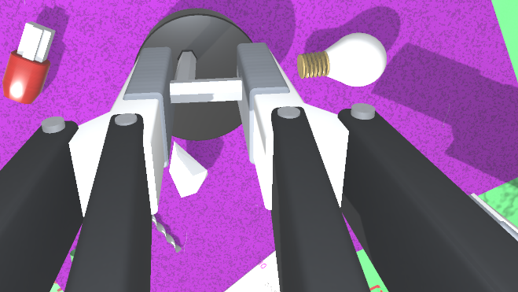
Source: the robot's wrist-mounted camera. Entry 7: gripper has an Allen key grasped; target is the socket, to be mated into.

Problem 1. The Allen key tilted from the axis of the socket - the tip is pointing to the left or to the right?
right

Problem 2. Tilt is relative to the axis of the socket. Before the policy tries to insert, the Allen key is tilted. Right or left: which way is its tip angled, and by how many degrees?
Right, 2.4 degrees

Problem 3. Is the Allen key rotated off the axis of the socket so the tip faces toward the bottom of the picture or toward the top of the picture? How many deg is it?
0.2° down

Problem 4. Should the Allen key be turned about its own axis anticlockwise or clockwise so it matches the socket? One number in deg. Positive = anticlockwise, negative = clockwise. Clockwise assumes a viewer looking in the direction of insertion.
-2.7

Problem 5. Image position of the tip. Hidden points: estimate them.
(187, 58)

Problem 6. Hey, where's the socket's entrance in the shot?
(187, 58)

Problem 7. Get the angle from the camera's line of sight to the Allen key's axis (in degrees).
11.3

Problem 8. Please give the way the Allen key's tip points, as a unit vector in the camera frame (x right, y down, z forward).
[0.00, -0.27, 0.96]

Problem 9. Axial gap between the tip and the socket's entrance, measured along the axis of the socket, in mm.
Unclear from nearly end-on: about 0 to 3 mm. A look from the side would help.

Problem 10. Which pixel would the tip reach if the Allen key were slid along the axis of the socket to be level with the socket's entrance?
(187, 58)
